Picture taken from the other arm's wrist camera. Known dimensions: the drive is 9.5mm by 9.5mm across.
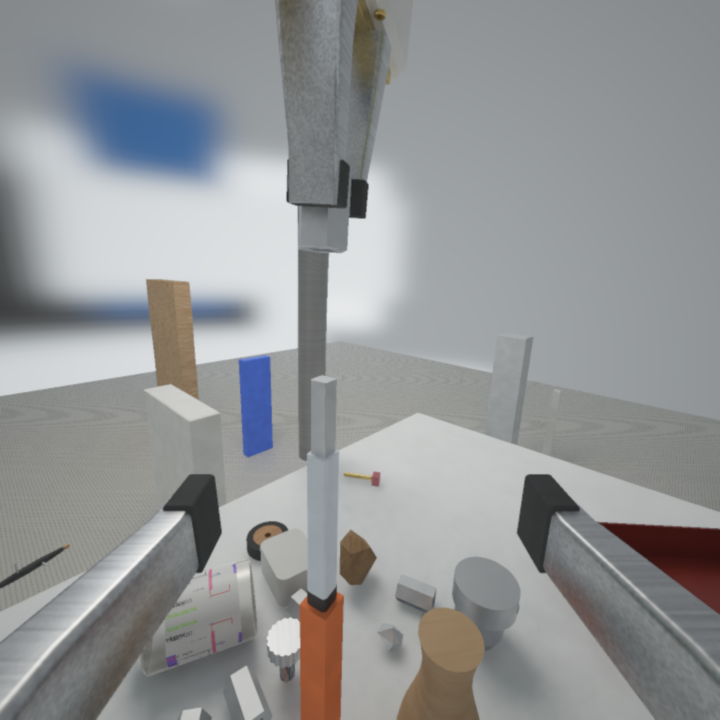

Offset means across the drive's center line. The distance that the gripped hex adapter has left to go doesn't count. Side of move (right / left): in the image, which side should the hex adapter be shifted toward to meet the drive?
Right

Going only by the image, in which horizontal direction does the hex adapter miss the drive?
Leftward

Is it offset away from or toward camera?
Toward

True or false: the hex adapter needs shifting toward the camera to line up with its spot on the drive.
False

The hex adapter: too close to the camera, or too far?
Too close

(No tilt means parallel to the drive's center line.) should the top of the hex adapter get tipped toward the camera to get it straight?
yes

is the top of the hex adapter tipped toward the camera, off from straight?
no

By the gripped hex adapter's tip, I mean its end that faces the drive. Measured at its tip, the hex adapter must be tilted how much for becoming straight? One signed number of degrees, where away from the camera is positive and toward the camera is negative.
+3°
